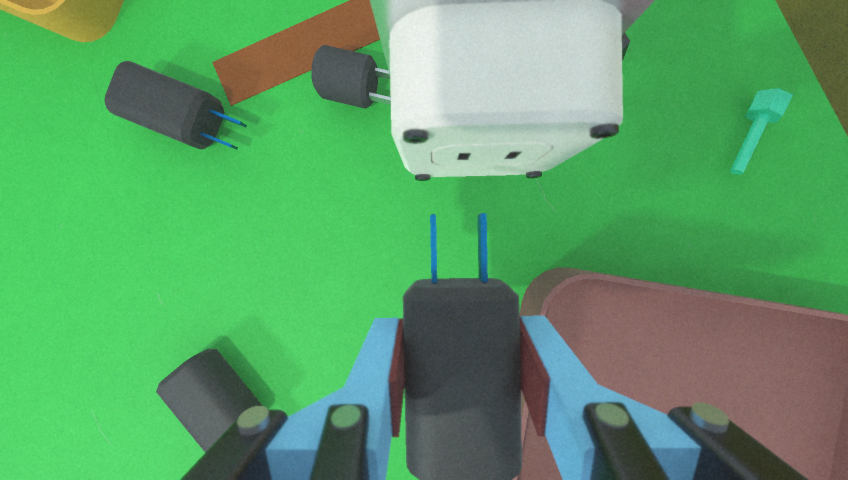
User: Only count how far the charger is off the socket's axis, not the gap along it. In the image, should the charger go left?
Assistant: No
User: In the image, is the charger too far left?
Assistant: Yes
